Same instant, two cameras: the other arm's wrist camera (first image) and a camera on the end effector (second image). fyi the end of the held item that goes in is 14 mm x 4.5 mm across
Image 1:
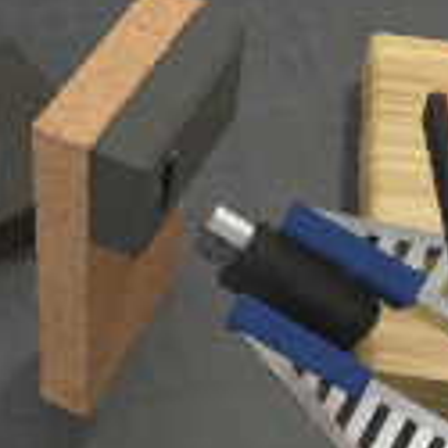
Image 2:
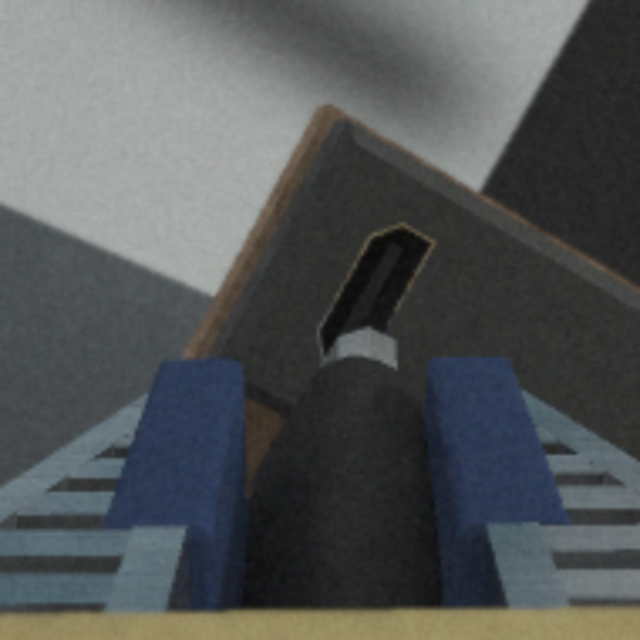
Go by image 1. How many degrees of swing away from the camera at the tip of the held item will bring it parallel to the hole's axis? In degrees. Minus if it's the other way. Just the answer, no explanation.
19
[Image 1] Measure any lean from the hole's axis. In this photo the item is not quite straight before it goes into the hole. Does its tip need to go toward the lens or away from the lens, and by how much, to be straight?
Away from the lens, 19°
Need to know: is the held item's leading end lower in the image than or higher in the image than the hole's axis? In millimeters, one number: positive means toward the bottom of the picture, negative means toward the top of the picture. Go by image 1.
5
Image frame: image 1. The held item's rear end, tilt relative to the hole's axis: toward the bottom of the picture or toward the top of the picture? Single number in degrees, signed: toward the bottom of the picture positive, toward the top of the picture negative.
9
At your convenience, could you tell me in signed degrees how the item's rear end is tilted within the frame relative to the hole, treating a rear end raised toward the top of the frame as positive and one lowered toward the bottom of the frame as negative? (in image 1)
-9°
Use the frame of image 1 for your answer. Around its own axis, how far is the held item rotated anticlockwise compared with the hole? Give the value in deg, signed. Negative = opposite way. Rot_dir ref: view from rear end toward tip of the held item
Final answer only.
3
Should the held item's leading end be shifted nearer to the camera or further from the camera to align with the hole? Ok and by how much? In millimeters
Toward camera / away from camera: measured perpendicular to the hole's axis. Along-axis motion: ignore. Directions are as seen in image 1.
nearer, 6 mm
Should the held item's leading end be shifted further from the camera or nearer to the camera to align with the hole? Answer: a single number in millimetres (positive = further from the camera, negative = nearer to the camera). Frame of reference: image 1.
-6
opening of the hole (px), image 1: (166, 185)
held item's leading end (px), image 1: (200, 228)
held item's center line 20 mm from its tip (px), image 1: (284, 280)
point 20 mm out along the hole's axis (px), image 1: (258, 223)
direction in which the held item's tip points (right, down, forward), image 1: [-0.85, -0.53, -0.02]
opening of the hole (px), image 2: (369, 298)
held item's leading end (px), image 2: (334, 388)
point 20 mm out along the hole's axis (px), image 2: (405, 329)
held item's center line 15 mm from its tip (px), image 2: (335, 486)
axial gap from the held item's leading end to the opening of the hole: 8 mm
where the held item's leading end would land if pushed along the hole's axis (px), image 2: (324, 372)
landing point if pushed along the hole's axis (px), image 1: (163, 212)
